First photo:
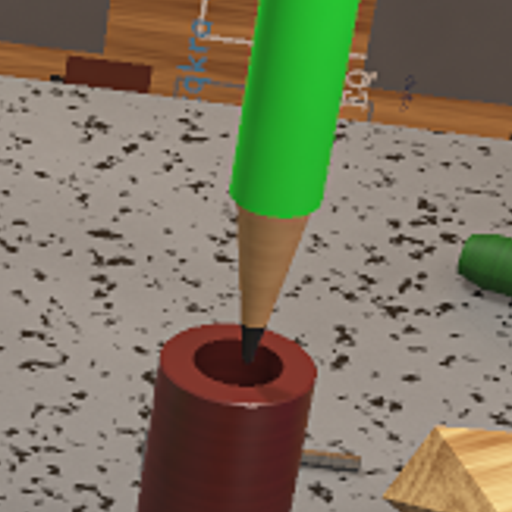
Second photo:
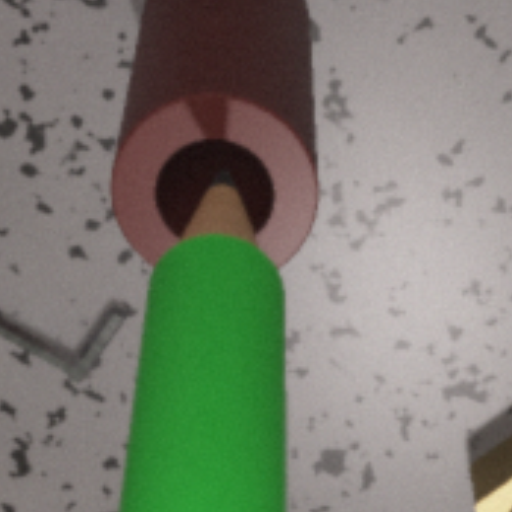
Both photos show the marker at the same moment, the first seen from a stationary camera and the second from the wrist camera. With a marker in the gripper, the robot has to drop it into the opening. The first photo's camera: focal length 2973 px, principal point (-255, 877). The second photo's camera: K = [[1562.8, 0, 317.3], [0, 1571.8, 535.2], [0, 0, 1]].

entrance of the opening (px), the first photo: (238, 362)
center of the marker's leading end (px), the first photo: (247, 361)
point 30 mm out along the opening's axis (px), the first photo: (264, 209)
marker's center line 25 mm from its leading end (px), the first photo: (269, 233)
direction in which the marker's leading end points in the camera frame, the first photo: [-0.04, 0.75, 0.66]
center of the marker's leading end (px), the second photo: (223, 174)
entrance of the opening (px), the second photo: (214, 195)
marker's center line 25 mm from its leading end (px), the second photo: (218, 266)
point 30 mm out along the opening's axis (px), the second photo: (207, 308)
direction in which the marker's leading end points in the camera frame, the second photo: [-0.02, -0.61, 0.79]
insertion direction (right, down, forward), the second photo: [-0.02, -0.61, 0.79]
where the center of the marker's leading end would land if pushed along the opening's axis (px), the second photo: (224, 165)
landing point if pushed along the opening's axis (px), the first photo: (244, 376)

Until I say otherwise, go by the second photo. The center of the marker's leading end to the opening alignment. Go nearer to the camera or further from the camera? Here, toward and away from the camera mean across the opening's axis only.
further
